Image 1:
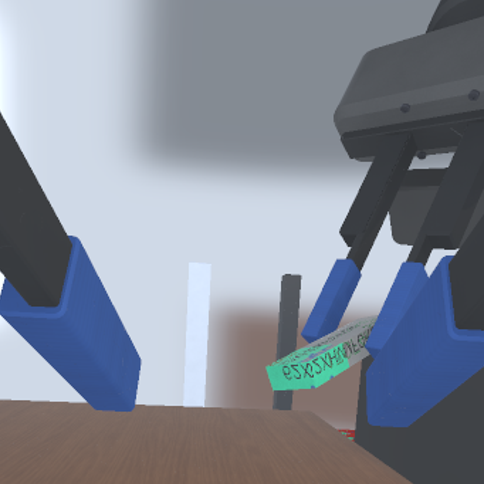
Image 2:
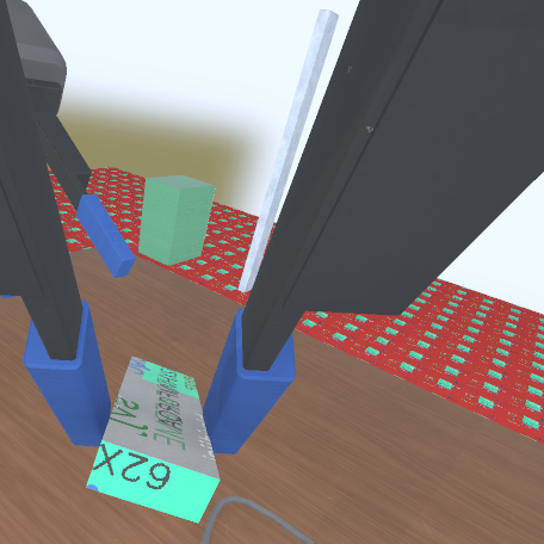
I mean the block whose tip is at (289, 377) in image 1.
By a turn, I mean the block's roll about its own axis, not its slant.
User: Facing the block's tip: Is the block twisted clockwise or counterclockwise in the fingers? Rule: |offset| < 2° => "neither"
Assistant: Counterclockwise
